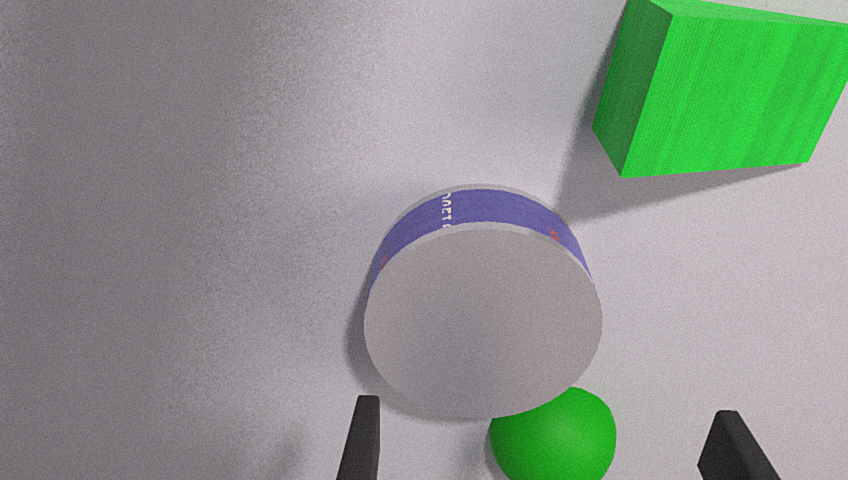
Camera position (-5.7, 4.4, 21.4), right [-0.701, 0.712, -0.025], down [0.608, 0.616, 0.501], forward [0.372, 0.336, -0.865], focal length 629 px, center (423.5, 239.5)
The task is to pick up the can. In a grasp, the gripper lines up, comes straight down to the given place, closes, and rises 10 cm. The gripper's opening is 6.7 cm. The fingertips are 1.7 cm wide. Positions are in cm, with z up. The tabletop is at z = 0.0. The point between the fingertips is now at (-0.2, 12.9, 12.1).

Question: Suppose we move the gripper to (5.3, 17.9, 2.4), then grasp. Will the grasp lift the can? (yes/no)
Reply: no
